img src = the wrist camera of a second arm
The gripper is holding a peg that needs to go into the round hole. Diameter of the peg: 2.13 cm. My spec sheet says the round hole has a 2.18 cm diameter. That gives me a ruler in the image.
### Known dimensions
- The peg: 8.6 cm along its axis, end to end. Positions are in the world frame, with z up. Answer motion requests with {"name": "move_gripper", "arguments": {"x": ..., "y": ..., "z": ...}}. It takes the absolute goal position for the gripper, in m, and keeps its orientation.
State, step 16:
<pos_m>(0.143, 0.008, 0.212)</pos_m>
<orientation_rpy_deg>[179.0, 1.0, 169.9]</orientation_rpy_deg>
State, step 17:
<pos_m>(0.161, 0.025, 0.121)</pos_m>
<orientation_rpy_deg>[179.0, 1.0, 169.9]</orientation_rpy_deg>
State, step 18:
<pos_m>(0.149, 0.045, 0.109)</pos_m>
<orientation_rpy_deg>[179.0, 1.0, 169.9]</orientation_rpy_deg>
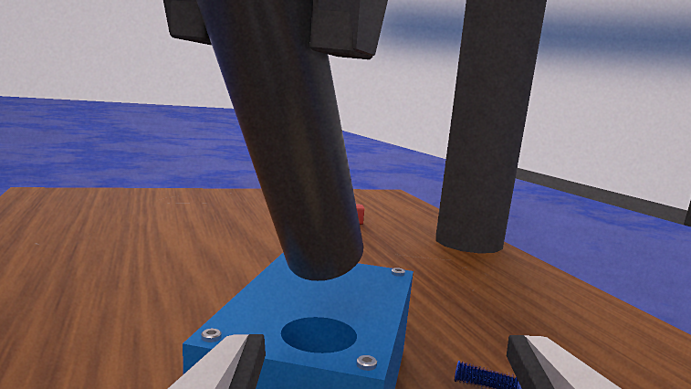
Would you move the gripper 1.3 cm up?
{"name": "move_gripper", "arguments": {"x": 0.149, "y": 0.045, "z": 0.122}}

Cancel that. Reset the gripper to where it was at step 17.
{"name": "move_gripper", "arguments": {"x": 0.161, "y": 0.025, "z": 0.121}}

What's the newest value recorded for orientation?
[179.0, 1.0, 169.9]

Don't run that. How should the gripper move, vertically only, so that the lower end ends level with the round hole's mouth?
{"name": "move_gripper", "arguments": {"x": 0.149, "y": 0.045, "z": 0.084}}
